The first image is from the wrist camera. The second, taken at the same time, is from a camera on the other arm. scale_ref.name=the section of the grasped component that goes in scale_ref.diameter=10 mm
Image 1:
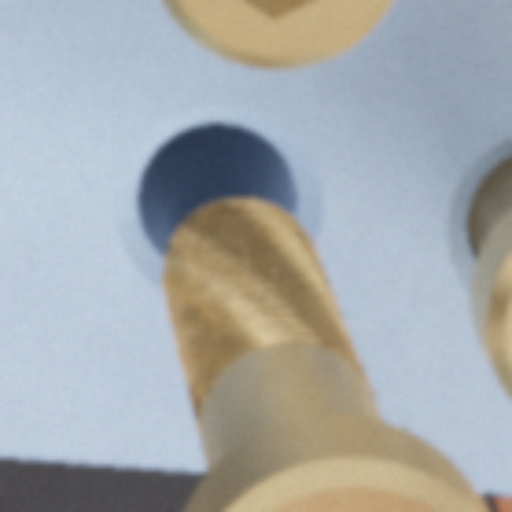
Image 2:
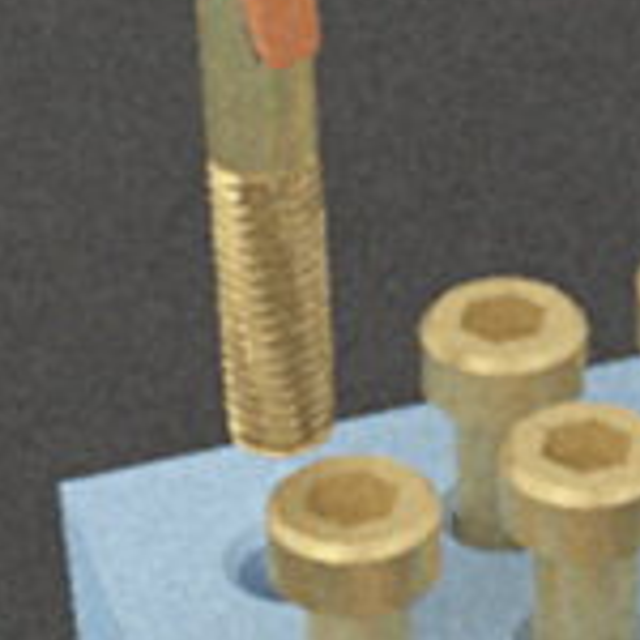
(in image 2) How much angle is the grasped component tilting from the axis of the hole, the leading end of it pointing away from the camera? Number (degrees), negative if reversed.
0

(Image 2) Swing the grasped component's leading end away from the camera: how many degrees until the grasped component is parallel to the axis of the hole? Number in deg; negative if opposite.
0

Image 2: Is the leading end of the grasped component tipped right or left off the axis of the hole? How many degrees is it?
0°
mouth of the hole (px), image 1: (219, 206)
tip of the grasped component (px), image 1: (240, 272)
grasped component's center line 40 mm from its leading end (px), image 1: (311, 495)
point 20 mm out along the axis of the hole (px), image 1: (247, 293)
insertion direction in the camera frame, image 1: [0.05, -0.11, 0.99]
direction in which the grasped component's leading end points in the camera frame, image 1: [0.05, -0.11, 0.99]
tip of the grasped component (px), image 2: (282, 430)
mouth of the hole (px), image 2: (292, 559)
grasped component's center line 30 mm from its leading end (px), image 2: (263, 149)
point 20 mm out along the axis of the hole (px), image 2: (280, 387)
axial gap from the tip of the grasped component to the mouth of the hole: 15.2 mm
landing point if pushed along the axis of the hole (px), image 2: (291, 559)
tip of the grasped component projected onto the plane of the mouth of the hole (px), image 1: (219, 207)
